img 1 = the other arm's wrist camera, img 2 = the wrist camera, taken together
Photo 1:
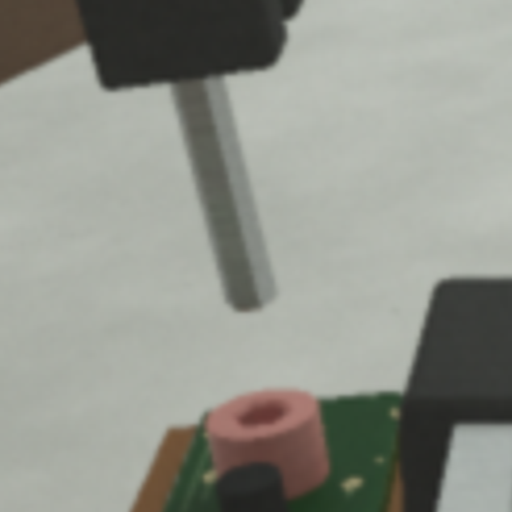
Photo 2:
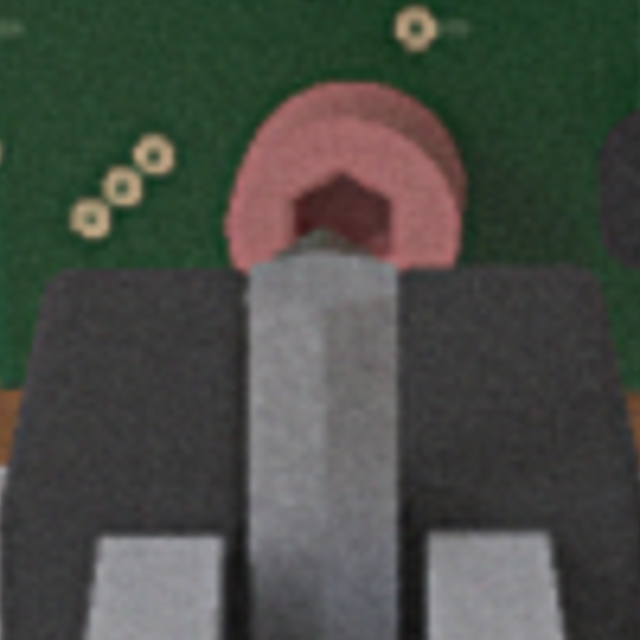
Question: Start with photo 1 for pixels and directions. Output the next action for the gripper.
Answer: Swing the grasped component's tail end 3° to the right and 4° away from the viewer, pivoting on its tip. Move the grasped component 1.2 mm to the left. Then slide it straight in.
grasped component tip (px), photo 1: (252, 302)
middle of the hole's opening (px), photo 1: (261, 412)
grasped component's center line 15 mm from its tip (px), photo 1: (218, 165)
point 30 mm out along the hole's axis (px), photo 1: (208, 133)
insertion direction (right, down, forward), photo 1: [0.11, 0.93, 0.35]
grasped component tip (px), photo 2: (322, 279)
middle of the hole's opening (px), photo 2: (342, 230)
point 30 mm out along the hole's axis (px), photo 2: (288, 434)
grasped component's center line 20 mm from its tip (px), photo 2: (323, 441)
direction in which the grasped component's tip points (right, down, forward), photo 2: [0.00, -0.30, 0.95]
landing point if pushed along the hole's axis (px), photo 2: (342, 206)
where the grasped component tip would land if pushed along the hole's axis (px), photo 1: (273, 411)
